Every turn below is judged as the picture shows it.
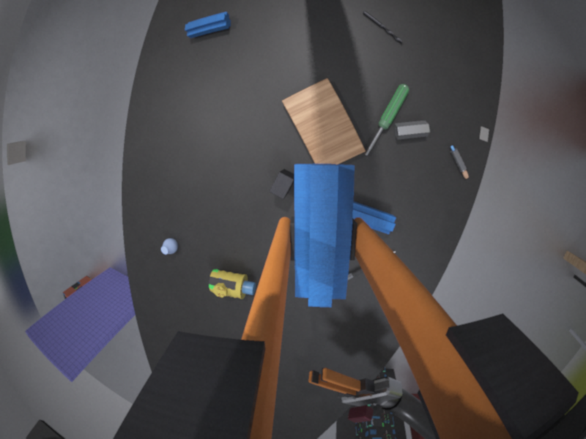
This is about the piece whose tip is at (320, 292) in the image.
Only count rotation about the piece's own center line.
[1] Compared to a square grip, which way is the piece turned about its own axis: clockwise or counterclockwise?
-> Clockwise
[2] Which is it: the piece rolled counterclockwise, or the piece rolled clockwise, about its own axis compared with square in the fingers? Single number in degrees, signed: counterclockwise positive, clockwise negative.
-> -6
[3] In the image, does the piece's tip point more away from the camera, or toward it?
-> Away
